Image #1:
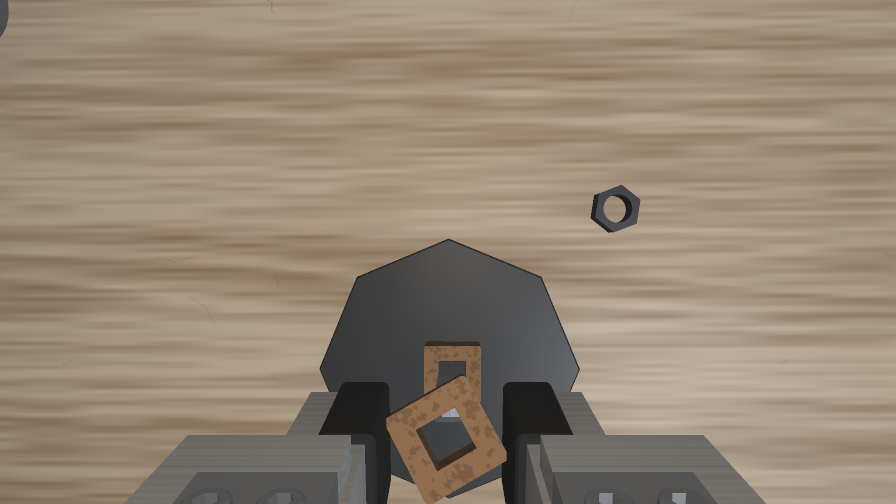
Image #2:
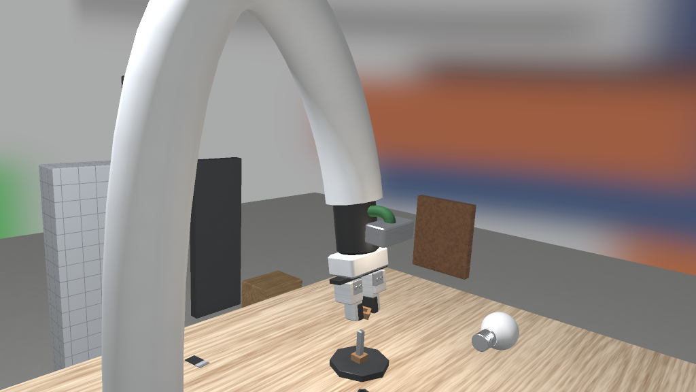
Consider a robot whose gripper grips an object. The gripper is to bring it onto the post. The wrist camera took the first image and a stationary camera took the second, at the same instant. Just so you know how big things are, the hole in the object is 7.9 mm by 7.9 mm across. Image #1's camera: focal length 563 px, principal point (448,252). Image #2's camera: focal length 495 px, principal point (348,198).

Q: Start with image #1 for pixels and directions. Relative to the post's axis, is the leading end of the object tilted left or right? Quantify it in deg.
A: 0 degrees
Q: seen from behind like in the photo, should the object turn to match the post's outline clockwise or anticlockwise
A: clockwise
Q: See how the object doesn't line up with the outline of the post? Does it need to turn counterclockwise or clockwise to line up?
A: clockwise
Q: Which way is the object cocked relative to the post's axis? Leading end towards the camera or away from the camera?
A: Away
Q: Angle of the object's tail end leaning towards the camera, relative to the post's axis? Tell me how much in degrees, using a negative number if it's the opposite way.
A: 11
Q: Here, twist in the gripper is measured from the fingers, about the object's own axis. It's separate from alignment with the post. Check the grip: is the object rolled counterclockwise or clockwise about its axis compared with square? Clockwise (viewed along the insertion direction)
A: Counterclockwise
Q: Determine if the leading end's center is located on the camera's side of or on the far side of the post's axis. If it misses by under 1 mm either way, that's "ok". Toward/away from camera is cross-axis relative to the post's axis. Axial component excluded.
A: Camera's side
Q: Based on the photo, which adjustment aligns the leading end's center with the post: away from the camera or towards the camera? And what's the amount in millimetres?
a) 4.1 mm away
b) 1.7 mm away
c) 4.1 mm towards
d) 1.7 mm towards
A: b
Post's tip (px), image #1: (450,408)
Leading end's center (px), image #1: (446,432)
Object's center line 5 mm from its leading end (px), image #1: (446,436)
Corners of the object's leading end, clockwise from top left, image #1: (387,414), (462,372), (505,450), (428,494)
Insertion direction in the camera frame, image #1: [0.02, -0.01, 1.00]
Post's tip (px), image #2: (361,330)
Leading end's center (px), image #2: (363,315)
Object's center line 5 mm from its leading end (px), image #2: (363,312)
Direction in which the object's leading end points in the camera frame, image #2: [-0.17, 0.93, 0.32]
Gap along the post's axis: 21.4 mm
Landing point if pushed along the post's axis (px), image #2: (362,330)
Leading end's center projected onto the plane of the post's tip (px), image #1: (448,401)
